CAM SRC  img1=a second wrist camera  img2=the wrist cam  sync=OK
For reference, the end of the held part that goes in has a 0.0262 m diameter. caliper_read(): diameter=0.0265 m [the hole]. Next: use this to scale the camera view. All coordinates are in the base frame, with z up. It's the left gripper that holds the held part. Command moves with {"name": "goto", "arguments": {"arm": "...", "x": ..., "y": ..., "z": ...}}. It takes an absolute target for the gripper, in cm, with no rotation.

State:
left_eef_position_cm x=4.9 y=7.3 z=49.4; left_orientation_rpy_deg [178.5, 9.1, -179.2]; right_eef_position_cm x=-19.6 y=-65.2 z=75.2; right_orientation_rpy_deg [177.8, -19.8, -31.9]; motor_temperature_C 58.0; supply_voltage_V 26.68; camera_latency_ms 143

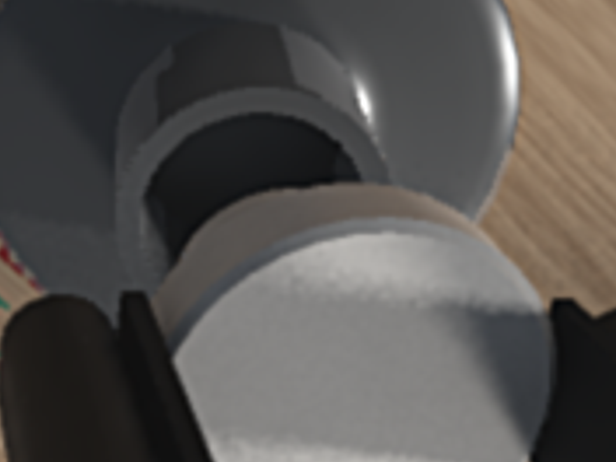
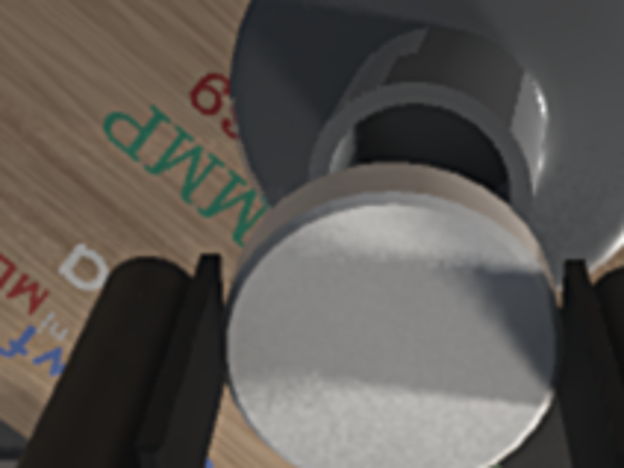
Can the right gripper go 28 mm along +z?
{"name": "goto", "arguments": {"arm": "right", "x": -19.6, "y": -65.2, "z": 78.0}}
